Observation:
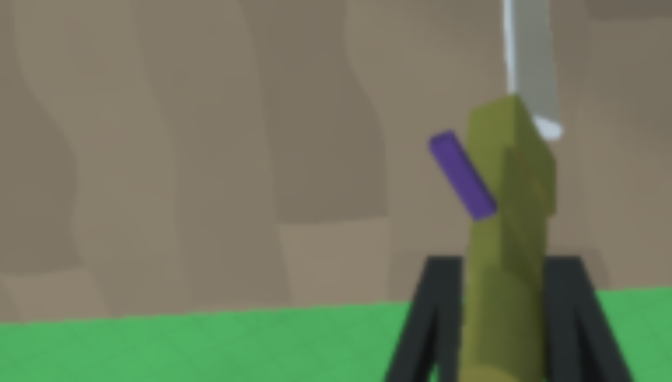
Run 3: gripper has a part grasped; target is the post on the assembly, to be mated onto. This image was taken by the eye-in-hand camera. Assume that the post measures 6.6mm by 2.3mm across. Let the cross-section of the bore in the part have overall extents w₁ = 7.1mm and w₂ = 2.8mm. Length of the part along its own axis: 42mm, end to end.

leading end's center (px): [512, 135]
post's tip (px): [535, 124]
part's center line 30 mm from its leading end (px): [505, 313]
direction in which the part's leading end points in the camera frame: [0.06, -0.52, 0.85]
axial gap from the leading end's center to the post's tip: 4.3 mm
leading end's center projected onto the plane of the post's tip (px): [511, 113]
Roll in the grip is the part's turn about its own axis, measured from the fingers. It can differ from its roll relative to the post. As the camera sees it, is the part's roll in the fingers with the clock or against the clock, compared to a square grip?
against the clock
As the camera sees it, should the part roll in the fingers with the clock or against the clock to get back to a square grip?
with the clock
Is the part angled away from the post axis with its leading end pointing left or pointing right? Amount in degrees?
right, 3.1°
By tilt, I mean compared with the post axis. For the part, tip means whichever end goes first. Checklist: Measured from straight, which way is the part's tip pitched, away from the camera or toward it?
The tip is pitched 1.6° away from the camera.
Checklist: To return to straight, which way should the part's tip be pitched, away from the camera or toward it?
The tip should be pitched 1.6° toward the camera.
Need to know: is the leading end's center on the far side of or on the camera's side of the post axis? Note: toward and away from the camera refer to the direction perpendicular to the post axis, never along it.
camera's side
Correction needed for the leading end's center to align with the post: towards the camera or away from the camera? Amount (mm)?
away, 1.8 mm
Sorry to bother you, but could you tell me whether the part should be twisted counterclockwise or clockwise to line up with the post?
Counterclockwise
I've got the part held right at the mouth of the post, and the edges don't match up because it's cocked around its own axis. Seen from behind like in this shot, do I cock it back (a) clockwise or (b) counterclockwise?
b
